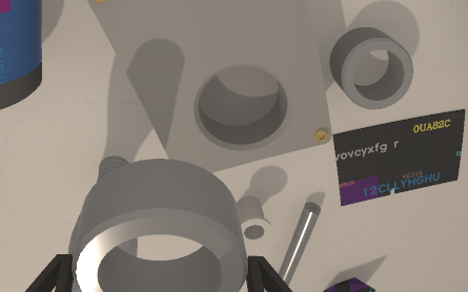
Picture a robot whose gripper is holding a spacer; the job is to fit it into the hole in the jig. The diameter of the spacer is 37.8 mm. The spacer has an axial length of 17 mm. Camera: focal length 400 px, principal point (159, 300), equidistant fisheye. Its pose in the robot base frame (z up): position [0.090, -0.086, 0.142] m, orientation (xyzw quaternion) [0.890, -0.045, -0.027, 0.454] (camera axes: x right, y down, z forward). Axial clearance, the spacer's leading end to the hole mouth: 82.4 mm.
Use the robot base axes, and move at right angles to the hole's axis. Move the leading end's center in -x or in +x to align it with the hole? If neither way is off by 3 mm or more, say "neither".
+x
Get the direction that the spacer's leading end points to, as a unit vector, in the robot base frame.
[-0.01, 0.00, -1.00]
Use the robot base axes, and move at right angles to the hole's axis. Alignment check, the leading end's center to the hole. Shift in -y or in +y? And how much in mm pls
-y, 13 mm
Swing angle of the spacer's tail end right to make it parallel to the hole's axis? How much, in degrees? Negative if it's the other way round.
-0.6
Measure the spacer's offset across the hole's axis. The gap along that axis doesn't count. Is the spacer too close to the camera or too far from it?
Too close
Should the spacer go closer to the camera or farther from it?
Farther
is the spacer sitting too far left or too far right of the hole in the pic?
too far left
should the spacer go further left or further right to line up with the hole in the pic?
further right
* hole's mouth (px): (244, 109)
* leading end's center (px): (159, 223)
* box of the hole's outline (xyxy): [198, 68, 288, 146]
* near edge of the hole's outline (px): (238, 68)
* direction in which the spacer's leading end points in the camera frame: [0.00, -0.81, 0.59]
